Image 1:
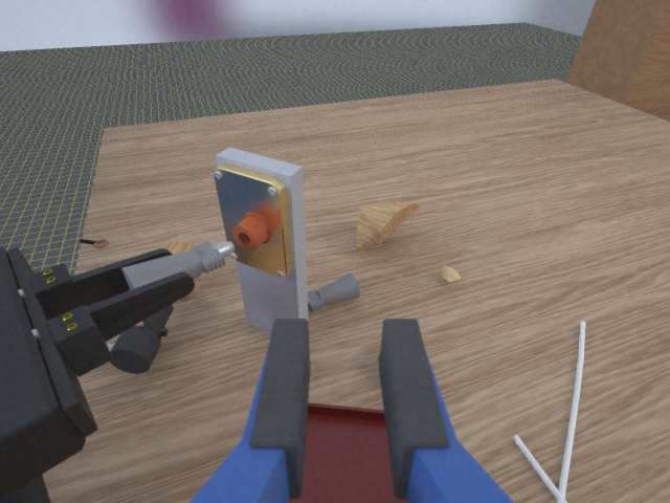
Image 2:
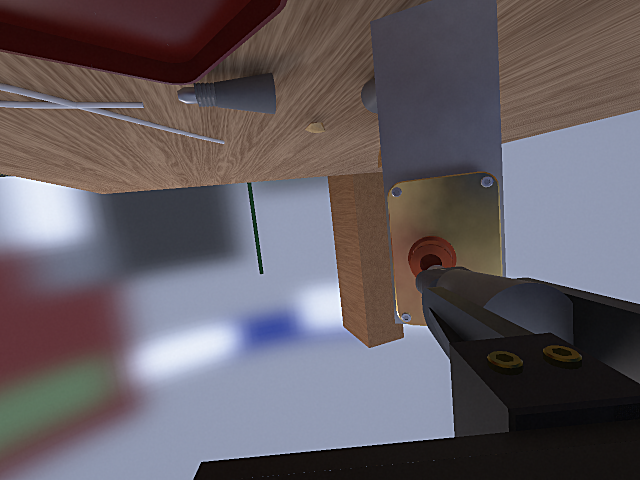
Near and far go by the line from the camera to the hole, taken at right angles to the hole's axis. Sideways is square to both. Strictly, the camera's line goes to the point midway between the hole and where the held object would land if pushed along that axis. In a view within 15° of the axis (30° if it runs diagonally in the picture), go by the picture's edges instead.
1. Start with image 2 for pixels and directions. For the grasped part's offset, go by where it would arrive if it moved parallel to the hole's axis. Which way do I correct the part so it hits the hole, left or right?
left

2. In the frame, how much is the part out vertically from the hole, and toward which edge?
1.6 mm, toward the bottom edge

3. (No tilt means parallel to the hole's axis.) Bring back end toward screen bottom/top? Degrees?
Toward screen bottom, 2°

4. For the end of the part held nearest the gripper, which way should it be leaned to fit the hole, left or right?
left
